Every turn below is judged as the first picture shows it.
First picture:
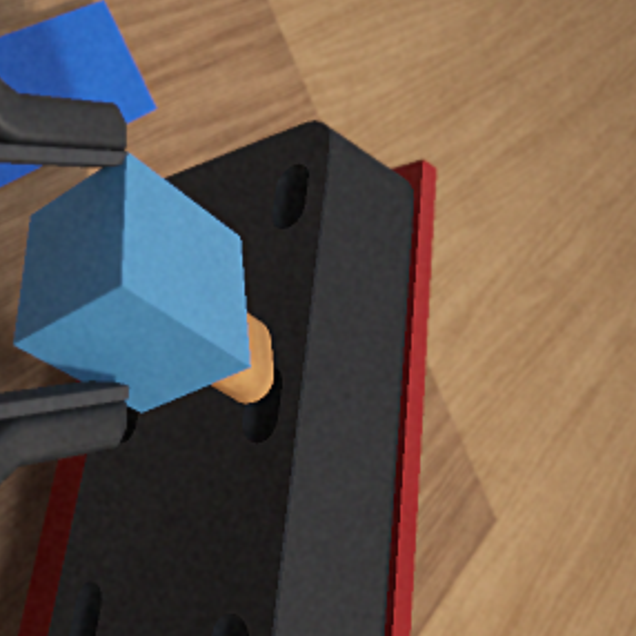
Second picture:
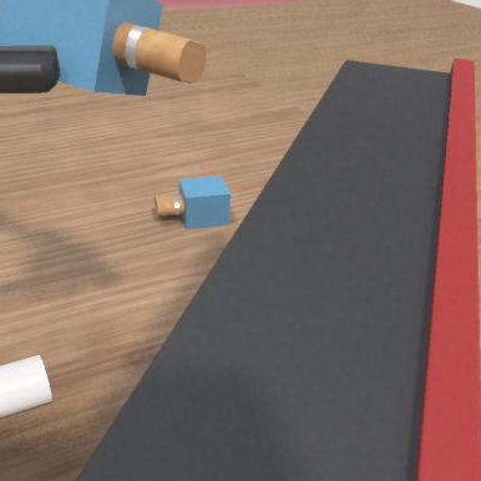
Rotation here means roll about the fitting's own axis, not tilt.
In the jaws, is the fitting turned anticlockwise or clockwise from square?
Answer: anticlockwise
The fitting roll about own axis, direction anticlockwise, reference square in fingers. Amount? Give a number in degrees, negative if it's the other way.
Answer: +30
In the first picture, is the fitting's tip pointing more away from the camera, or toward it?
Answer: away
